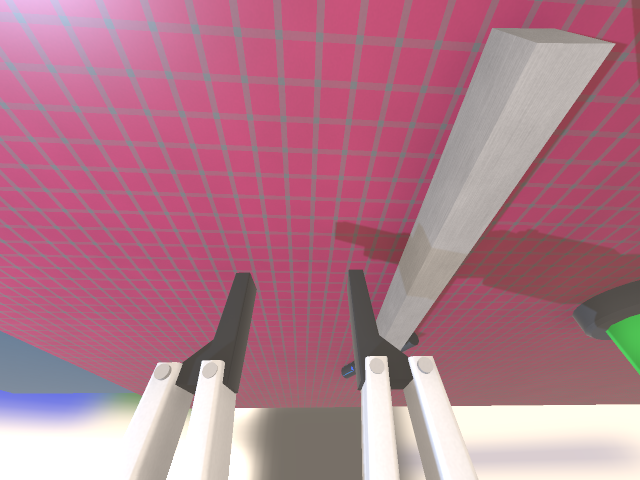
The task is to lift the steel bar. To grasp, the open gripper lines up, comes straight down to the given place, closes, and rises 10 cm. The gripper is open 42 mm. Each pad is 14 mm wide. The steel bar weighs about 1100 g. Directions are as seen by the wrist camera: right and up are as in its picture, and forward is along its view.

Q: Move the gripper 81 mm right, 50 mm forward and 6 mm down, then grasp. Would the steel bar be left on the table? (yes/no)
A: no
